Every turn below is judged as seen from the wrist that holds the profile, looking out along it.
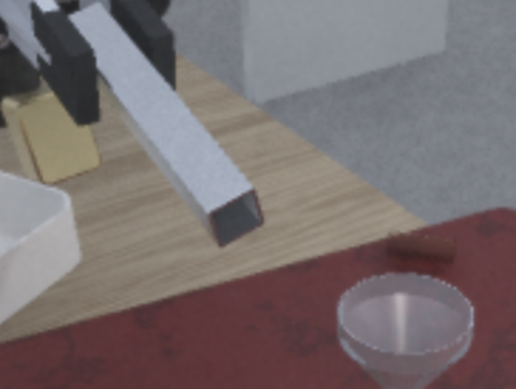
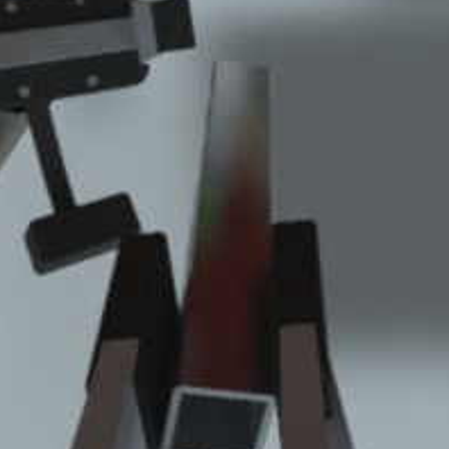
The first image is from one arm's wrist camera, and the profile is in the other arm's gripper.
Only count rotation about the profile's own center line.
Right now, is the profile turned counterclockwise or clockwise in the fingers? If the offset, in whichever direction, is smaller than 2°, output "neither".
clockwise
